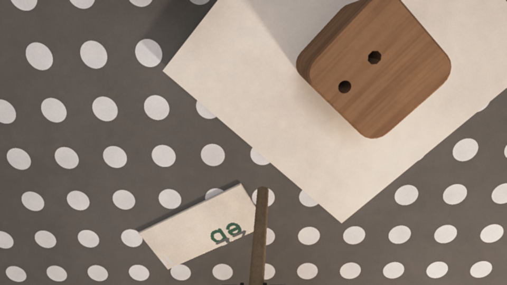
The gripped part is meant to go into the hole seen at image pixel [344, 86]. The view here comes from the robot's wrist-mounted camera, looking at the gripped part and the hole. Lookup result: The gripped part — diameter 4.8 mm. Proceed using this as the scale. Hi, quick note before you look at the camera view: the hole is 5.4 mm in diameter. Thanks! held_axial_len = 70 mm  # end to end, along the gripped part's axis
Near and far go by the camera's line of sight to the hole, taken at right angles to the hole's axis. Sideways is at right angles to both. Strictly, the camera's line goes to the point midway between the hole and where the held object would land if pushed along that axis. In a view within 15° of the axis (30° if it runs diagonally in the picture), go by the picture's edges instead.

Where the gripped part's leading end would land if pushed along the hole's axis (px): (262, 172)
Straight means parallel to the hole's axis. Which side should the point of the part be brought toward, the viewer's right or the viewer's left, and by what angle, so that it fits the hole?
The viewer's left, 12°
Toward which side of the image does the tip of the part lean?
Right
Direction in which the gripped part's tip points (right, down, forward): [0.08, -0.65, 0.75]
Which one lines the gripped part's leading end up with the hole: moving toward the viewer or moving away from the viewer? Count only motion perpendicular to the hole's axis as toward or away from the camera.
Toward
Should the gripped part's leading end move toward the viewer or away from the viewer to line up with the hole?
Toward
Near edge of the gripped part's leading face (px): (260, 186)
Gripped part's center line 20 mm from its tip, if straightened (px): (263, 218)
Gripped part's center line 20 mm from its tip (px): (260, 232)
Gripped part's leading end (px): (263, 190)
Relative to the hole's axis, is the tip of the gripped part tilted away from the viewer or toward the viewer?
Toward
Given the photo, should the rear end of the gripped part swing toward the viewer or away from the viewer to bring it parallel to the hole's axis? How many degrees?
17° toward
